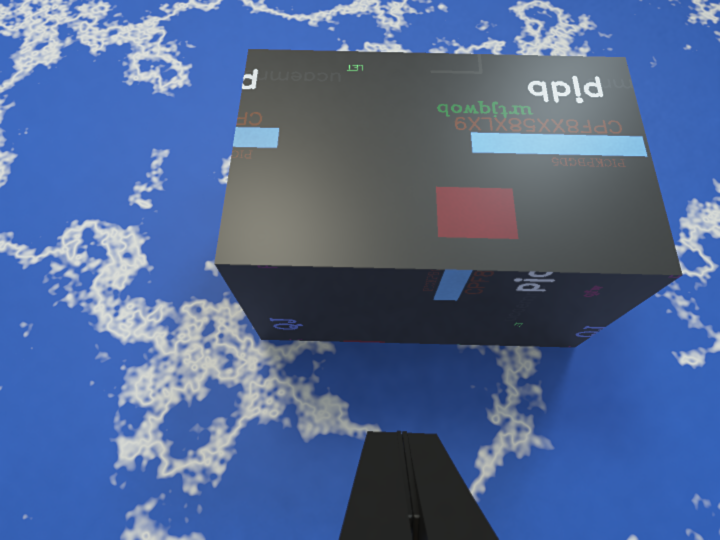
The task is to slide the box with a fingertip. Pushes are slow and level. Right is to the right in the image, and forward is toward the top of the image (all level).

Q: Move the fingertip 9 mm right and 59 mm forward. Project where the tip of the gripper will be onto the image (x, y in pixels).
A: (426, 228)

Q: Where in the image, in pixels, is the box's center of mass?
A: (426, 211)

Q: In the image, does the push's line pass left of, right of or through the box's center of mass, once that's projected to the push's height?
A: Through it

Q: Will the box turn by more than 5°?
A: No
